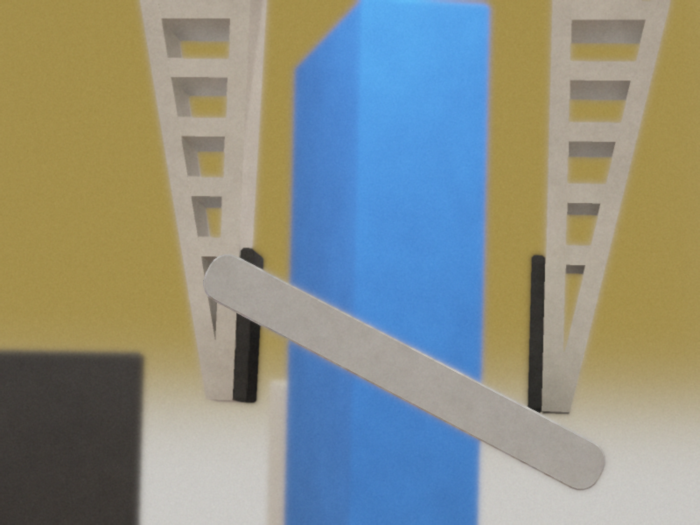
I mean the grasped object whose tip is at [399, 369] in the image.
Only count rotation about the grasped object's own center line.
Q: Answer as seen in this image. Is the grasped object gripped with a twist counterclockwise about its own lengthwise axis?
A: No

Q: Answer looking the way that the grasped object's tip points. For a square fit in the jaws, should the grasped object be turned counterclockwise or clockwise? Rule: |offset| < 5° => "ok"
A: Clockwise

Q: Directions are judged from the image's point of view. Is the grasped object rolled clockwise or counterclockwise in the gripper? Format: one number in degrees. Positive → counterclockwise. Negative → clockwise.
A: -26

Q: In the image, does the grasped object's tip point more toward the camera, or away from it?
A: Toward
